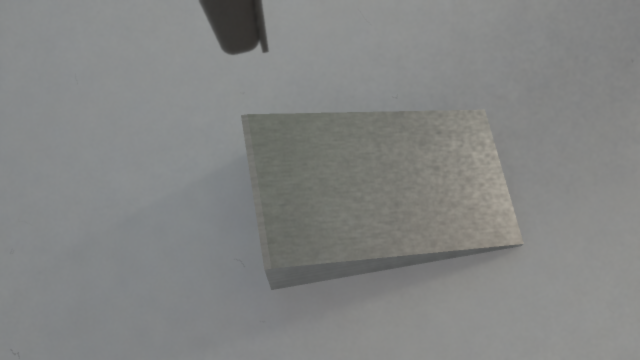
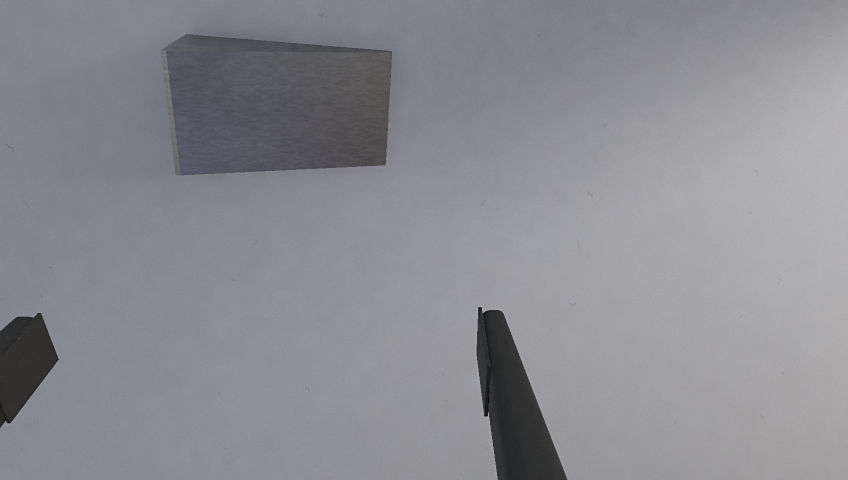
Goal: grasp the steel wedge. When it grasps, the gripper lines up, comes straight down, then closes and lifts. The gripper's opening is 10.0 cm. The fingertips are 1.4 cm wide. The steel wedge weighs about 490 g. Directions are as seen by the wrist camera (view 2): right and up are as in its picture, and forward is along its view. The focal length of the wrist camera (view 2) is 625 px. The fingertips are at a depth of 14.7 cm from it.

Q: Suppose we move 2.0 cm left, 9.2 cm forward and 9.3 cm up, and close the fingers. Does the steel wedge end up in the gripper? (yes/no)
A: no
